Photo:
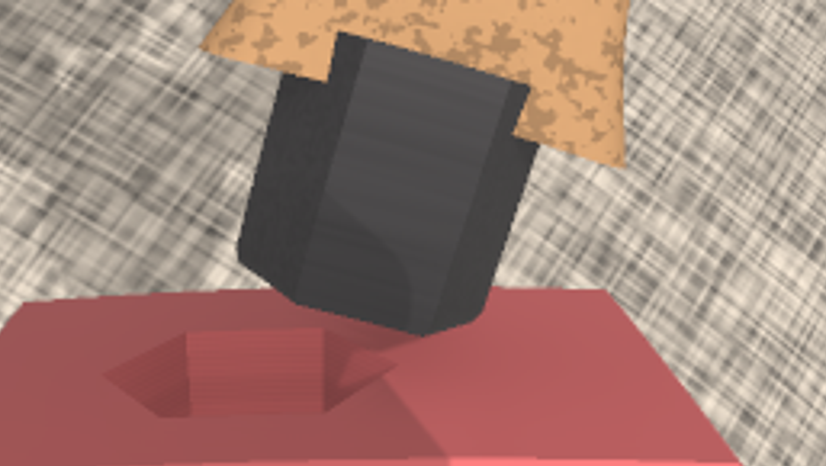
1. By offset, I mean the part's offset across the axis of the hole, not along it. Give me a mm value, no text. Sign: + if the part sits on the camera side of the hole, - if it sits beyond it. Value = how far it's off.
-2.4
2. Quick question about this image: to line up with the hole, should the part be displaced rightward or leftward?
It should be displaced leftward.
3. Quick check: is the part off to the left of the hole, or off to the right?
It's off to the right.
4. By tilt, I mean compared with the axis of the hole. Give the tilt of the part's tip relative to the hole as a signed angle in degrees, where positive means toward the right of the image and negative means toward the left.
-16°
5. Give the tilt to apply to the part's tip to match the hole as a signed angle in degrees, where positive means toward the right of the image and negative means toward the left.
+16°
